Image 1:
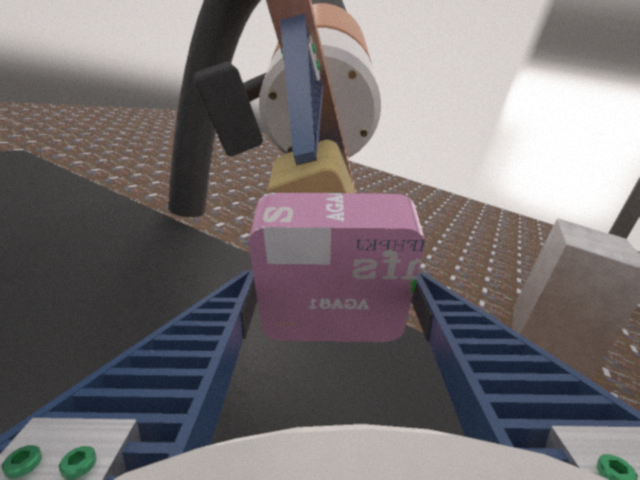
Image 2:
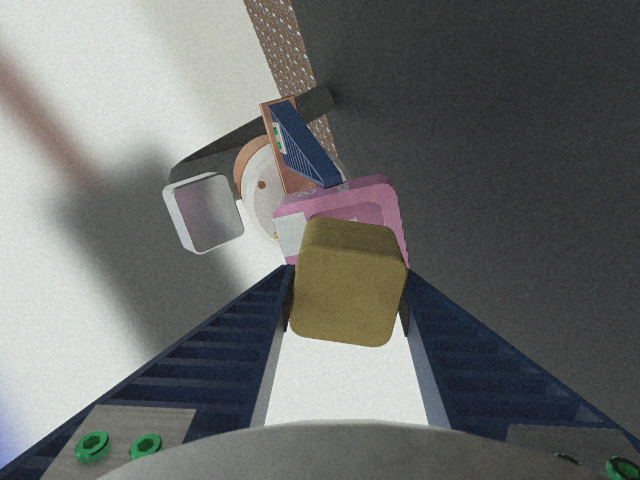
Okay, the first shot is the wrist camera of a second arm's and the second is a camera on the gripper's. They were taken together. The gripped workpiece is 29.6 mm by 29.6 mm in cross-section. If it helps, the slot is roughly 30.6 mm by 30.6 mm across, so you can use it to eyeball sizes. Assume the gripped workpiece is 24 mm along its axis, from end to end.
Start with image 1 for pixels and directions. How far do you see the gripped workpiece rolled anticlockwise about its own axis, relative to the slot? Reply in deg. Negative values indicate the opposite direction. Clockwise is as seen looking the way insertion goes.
-22

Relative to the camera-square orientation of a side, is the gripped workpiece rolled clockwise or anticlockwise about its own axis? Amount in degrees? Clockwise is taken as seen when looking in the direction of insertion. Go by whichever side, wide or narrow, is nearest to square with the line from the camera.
25° clockwise

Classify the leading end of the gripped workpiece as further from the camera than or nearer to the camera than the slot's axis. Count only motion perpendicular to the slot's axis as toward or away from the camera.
nearer

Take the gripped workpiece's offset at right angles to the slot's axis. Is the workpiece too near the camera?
Yes

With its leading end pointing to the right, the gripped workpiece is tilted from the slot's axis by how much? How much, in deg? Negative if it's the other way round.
0

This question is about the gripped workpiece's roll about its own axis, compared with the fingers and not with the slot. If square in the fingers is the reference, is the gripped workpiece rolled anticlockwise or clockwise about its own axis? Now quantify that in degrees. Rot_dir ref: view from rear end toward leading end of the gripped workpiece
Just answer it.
7° clockwise

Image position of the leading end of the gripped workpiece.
[312, 208]

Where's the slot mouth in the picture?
[326, 263]

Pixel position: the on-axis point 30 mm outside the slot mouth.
[327, 210]

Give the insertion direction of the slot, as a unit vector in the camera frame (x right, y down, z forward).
[-0.01, 0.66, -0.75]

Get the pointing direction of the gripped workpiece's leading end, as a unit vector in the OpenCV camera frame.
[-0.01, 0.66, -0.75]

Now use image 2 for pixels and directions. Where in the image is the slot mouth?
[350, 242]

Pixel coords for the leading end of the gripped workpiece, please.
[345, 262]

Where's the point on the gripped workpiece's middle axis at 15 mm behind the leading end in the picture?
[345, 284]

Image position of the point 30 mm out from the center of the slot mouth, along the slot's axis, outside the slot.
[352, 277]

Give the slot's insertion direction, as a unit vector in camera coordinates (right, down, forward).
[0.05, -0.39, 0.92]

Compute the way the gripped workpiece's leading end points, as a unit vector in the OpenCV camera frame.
[0.05, -0.39, 0.92]

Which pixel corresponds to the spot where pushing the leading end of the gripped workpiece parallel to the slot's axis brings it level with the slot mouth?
[344, 230]

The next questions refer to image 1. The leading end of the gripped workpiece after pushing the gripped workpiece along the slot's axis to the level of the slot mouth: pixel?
[310, 260]
